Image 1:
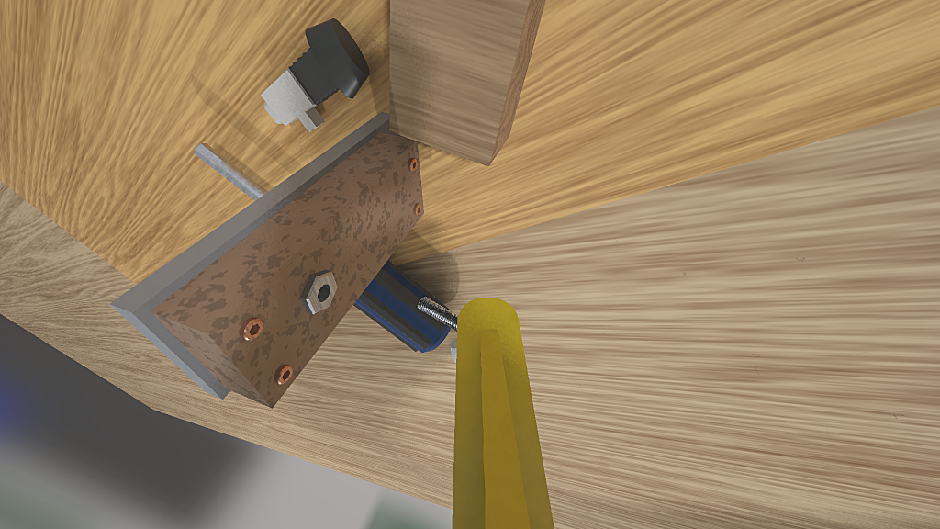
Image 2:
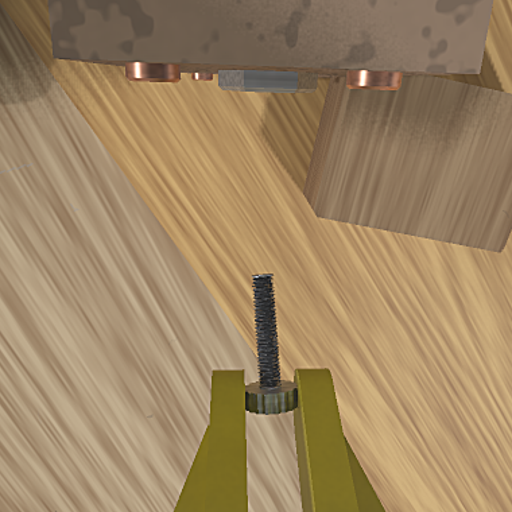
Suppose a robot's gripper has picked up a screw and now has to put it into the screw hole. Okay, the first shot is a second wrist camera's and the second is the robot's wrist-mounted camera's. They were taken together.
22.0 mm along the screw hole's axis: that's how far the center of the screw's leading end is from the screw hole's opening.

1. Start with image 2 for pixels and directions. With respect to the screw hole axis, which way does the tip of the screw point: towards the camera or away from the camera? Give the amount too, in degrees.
Away, 17°
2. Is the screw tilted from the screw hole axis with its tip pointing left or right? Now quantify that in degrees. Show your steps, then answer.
Tip at (262, 274)
10 mm back along its center line: (267, 351)
If it were straight, that would be at (259, 343)
The difference has a component of 8.9 px right
At about 7.56 px/mm, that's 8.9 / 7.56 = 1.2 mm
Its rear end leans asin(1.2 / 10) = 7° that way, so its tip points left
Answer: Left, 7°
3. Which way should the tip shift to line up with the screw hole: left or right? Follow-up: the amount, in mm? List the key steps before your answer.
Tip at (262, 274), screw hole at (267, 91)
Gap along the axis ≈ 22.0 mm
Pushed straight in, it lands at (271, 90)
Its miss has a component of 4.0 px right
Scale that way ≈ 9.24 px/mm
Offset = 4.0 / 9.24 = 0.4 mm
Answer: Left, 0.4 mm
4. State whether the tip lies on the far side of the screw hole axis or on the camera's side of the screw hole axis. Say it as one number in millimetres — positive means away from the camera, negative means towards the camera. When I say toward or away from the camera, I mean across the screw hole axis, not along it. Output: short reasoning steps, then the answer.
Image 2: tip at (262, 274), screw hole at (267, 91)
Image 1: tip at (422, 302), screw hole at (324, 293)
Let g be the gap along the axis, d the offset away from image 2's camera, and s the offset to the right in image 2
s ≈ 0.4 mm
In image 2 it looks 21.9 mm out along the axis: 1.0 g - 0.02 d = 21.9
In image 1 it looks -4.4 mm across the axis (down is positive): -0.88 d - 0.47 s = -4.4
Solving: g = 22.0 mm, d = 4.8 mm
Answer: 4.8
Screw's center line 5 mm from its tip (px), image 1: (439, 313)
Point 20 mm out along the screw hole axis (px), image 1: (404, 318)
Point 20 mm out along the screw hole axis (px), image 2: (259, 272)
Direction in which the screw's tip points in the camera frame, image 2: [-0.07, -0.99, -0.07]
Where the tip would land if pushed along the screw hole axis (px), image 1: (336, 276)
